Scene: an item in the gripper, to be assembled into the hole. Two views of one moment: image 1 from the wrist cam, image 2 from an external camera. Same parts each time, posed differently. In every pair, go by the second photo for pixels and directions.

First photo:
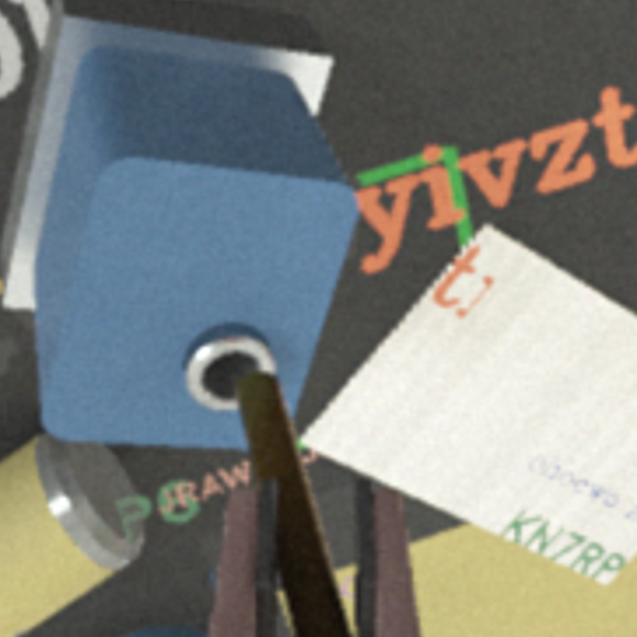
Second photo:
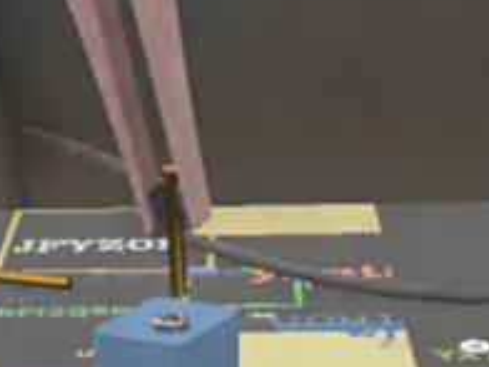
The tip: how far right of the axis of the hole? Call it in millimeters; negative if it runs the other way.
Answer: 2.7

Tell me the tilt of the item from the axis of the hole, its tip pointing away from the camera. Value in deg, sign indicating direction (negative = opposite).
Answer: 8

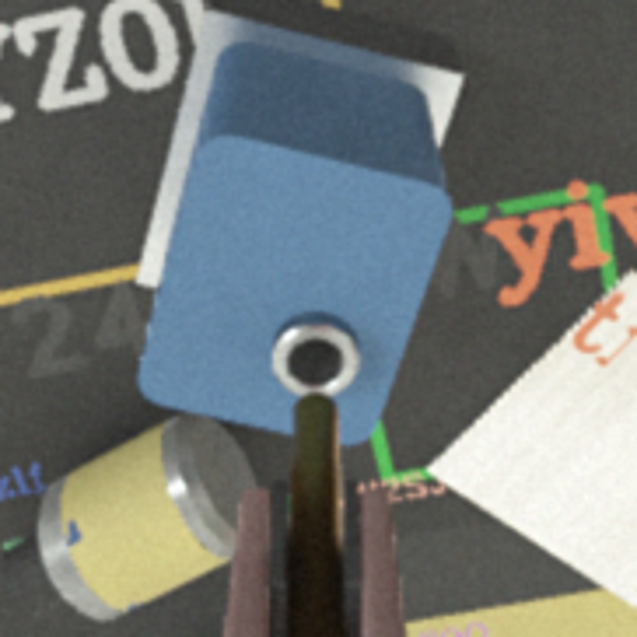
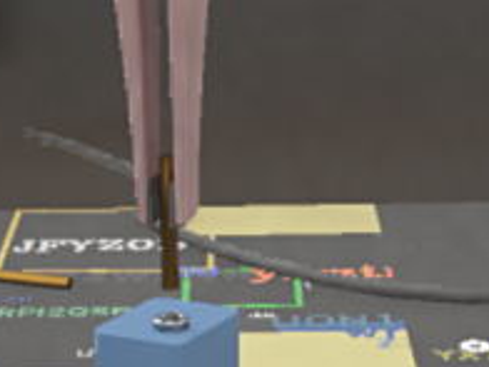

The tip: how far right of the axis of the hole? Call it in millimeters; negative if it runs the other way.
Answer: 0.0

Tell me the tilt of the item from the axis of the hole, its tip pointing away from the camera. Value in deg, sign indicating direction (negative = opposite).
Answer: 0

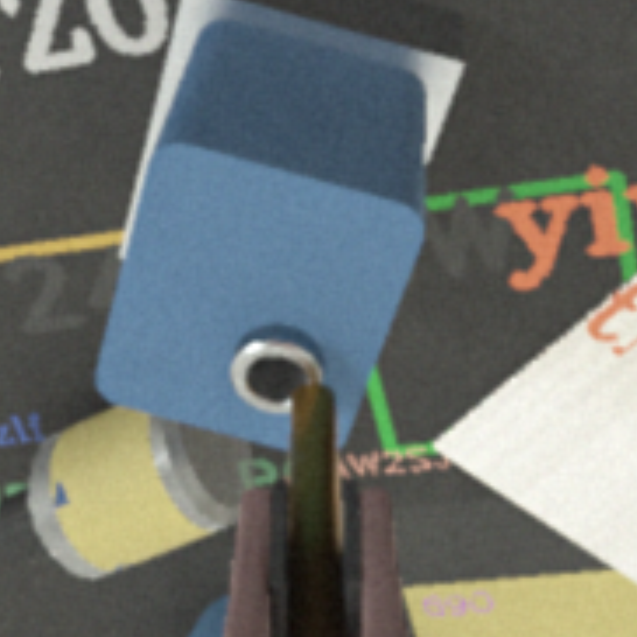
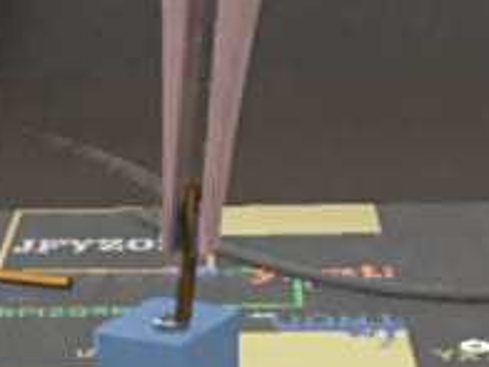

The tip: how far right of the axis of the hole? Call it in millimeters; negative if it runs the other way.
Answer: 3.7

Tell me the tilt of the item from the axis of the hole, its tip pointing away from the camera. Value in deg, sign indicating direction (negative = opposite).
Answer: 0
